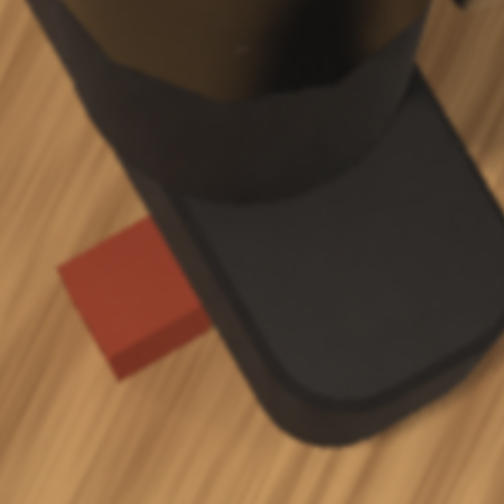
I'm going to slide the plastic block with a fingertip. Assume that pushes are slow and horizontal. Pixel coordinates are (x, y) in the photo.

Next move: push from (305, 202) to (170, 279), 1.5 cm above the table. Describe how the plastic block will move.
It slides along with almost no turn.
